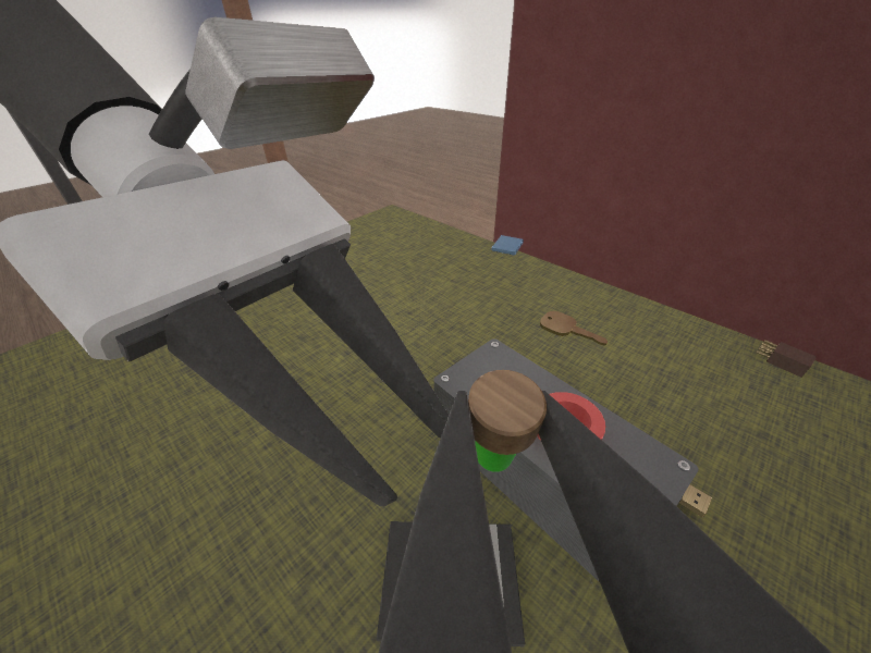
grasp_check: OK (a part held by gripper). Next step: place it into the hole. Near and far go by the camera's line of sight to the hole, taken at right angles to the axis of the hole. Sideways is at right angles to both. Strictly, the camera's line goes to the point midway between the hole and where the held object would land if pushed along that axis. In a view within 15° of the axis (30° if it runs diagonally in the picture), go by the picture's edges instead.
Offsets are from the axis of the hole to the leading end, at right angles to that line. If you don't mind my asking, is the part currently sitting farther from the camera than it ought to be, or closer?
closer
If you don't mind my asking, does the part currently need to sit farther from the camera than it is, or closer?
farther
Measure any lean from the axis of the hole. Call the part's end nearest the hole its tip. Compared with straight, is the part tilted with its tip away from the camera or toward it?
It's tilted with its tip away from the camera.
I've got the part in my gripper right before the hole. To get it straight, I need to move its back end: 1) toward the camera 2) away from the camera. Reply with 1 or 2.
2
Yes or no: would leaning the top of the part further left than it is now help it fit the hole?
yes
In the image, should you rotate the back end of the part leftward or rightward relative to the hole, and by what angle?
Leftward, 4°
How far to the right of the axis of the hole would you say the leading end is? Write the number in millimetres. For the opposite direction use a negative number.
-29.2
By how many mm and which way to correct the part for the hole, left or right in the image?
29.2 mm right
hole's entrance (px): (569, 417)
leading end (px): (493, 453)
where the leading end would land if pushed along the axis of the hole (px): (493, 457)
